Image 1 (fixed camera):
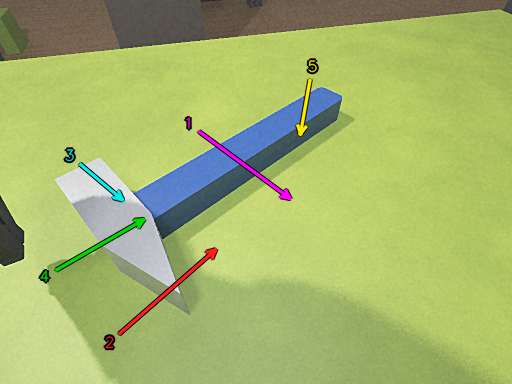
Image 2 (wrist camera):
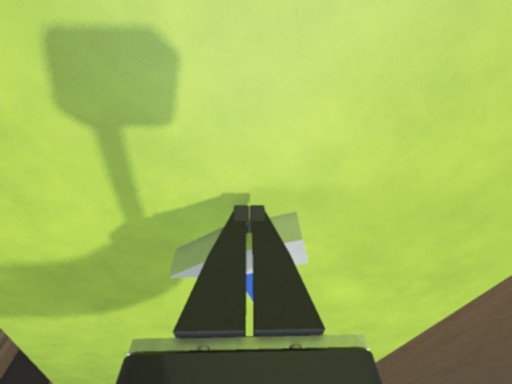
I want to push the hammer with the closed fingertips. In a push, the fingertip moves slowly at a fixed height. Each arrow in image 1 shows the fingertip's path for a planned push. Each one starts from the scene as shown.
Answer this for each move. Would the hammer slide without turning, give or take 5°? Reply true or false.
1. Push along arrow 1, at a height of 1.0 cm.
false
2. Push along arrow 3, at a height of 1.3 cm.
true
